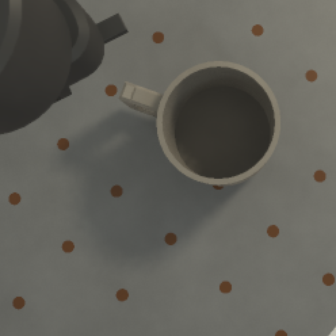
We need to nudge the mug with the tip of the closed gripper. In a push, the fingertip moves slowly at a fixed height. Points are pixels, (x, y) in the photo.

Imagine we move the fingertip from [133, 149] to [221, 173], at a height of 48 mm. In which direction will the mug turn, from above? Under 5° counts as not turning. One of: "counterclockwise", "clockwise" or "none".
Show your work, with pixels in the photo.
In the photo, it goes mostly right.
The center of mass is at [212, 126].
The push's line passes below the center of mass.
Pushing right, below the center of mass, turns it counterclockwise.
Answer: counterclockwise
